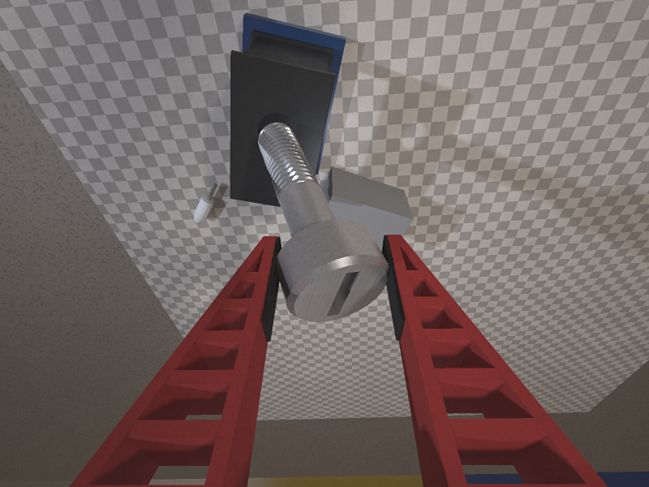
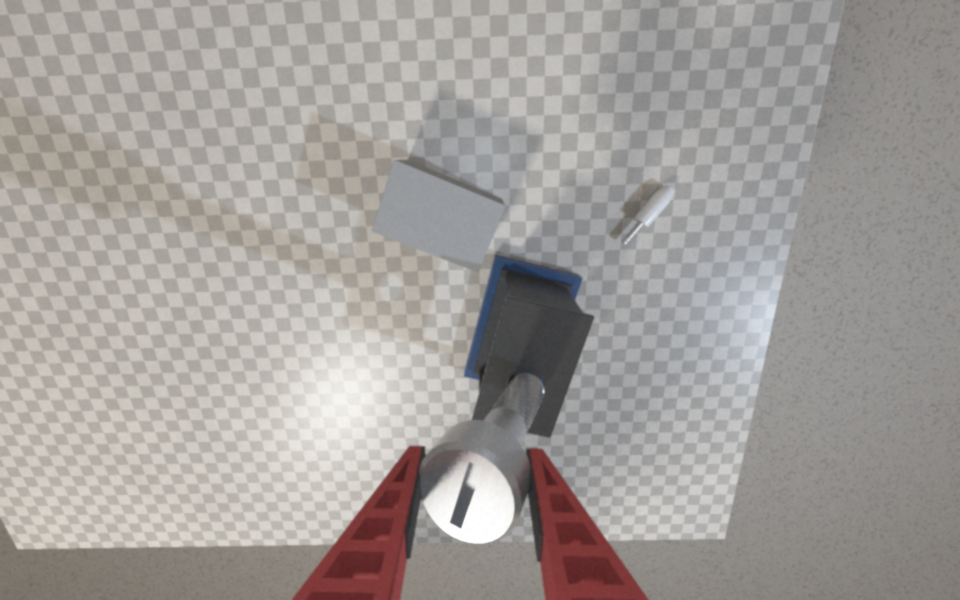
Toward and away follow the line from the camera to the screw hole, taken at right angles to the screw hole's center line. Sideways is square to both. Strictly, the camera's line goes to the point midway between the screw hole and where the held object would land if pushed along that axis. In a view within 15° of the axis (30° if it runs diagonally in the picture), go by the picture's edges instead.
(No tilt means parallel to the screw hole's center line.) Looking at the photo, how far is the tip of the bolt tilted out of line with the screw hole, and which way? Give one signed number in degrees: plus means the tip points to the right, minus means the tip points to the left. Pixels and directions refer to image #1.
-20.7°
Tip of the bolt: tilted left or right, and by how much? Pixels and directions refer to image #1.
Left by 20.7°
